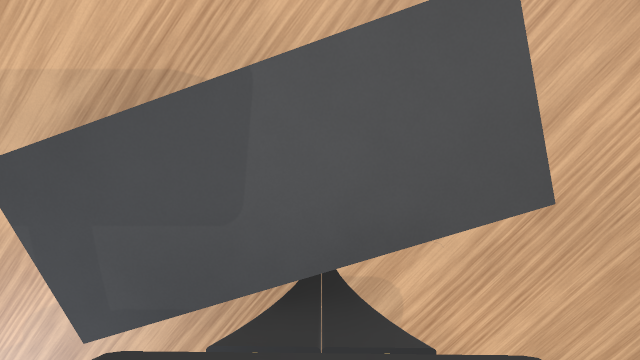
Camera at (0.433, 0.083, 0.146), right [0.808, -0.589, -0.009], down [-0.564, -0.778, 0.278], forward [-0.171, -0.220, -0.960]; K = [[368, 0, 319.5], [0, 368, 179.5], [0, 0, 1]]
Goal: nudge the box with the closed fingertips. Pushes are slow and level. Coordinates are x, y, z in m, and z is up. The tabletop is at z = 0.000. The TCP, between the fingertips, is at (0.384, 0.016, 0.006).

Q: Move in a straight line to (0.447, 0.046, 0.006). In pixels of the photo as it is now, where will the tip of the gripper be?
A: (408, 133)

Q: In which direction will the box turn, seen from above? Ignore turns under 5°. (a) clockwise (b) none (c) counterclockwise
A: c
